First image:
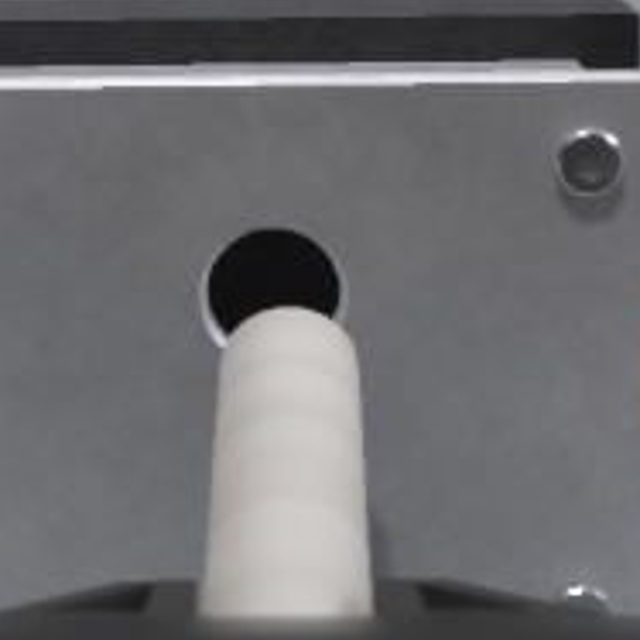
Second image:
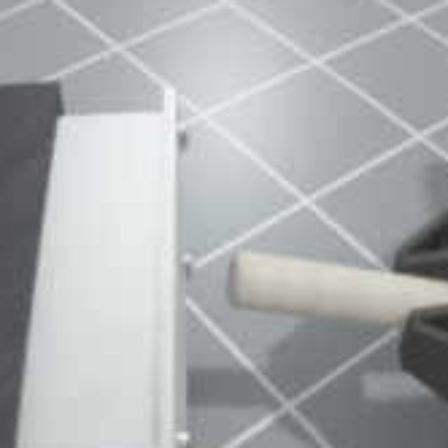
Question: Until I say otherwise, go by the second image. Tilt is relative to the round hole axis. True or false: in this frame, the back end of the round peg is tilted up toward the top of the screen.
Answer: False

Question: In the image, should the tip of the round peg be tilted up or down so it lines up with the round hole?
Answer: down

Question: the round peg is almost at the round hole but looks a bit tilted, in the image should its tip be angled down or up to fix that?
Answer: its tip should be angled down.

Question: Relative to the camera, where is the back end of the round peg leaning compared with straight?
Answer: Away from the camera

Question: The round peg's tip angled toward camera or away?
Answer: toward

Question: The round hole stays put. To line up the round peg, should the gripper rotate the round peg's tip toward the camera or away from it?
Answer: Rotate the tip 9° away from the camera.

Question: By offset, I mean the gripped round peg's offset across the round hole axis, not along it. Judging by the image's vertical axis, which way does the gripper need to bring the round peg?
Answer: Up

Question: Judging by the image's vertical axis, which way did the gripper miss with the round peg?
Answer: Down

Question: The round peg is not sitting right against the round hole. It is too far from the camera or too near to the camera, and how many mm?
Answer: Too far from the camera, by 2.2 mm.
